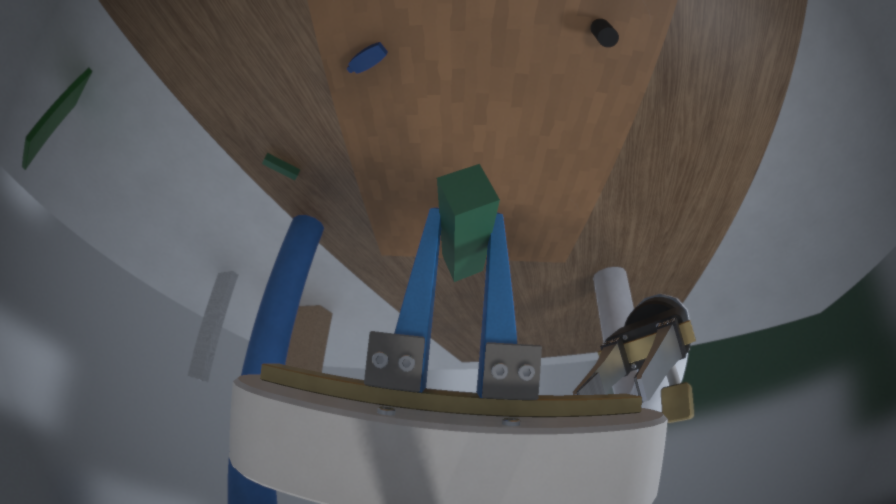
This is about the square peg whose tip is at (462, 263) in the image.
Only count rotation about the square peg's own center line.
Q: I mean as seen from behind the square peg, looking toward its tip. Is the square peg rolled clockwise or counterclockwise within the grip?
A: Counterclockwise
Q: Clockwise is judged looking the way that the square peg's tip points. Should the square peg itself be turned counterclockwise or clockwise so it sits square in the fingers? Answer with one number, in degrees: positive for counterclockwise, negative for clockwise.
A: -28
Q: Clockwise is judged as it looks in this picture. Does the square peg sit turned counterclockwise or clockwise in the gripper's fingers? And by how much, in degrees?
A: Counterclockwise, 28°
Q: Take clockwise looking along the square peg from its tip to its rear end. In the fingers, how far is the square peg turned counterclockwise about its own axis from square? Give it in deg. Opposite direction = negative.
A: -28
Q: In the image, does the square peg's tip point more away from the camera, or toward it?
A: Away
